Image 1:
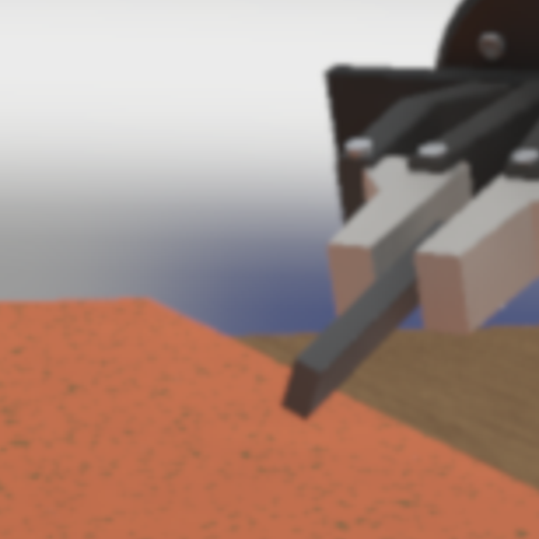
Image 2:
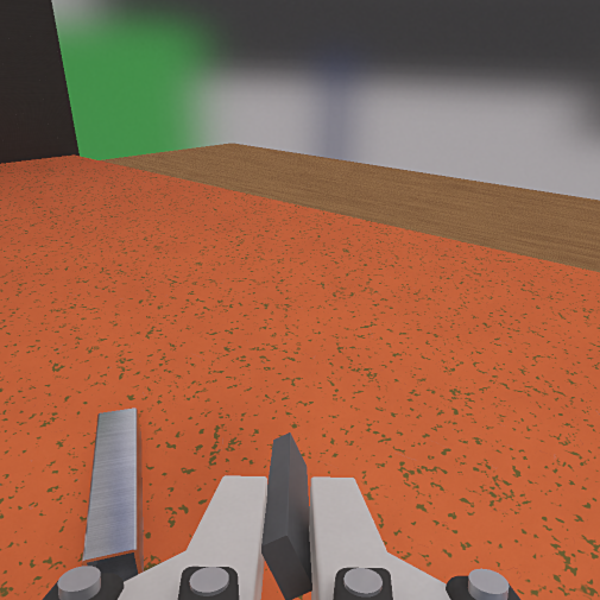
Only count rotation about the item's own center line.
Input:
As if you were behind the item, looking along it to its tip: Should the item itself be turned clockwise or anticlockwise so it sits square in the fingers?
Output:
Clockwise
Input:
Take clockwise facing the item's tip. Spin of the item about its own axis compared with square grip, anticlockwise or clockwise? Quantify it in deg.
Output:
Clockwise, 26°
